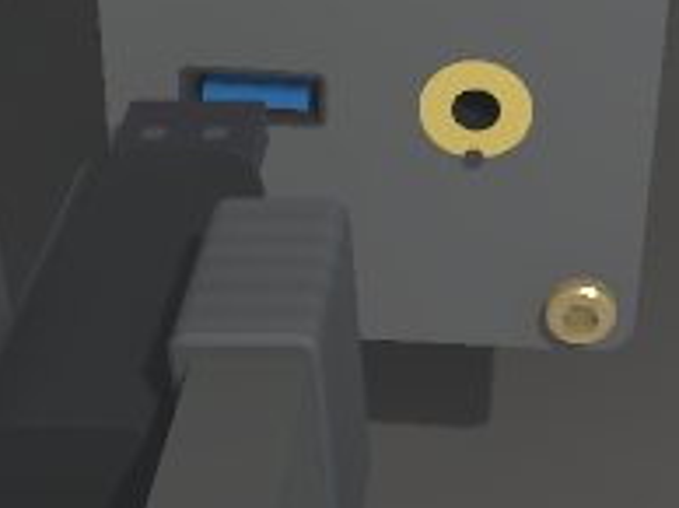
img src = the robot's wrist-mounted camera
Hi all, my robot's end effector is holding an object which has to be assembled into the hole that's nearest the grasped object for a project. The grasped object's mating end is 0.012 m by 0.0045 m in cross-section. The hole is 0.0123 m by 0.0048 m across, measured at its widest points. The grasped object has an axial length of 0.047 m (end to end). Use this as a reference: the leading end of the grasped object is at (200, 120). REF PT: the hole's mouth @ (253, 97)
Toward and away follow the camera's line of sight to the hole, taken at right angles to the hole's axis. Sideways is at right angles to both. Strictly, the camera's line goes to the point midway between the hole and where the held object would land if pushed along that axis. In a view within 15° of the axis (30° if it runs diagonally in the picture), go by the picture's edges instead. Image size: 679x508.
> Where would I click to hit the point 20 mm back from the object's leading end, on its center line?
(152, 251)
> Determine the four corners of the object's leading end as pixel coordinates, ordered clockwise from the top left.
(129, 99), (265, 99), (270, 142), (136, 142)
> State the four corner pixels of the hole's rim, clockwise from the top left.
(184, 70), (320, 78), (320, 123), (186, 115)
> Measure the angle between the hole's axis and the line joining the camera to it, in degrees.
33°
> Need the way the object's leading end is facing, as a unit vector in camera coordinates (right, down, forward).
[0.00, -0.50, 0.87]
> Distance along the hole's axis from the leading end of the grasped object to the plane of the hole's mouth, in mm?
4.6 mm
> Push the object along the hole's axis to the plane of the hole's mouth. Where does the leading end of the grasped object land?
(209, 94)
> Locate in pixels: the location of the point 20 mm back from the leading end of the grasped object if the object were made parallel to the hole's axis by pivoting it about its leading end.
(155, 253)
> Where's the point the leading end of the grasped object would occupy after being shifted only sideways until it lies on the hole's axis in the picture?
(245, 123)
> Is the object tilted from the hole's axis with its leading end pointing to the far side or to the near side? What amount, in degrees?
0°
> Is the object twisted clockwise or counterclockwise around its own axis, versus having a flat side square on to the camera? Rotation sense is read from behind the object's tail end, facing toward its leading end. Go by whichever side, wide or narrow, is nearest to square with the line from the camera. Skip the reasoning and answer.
counterclockwise
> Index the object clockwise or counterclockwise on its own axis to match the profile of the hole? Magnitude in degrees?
clockwise, 4°
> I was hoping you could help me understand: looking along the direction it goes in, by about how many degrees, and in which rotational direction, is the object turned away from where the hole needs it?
4° counterclockwise
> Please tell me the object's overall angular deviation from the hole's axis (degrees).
1°
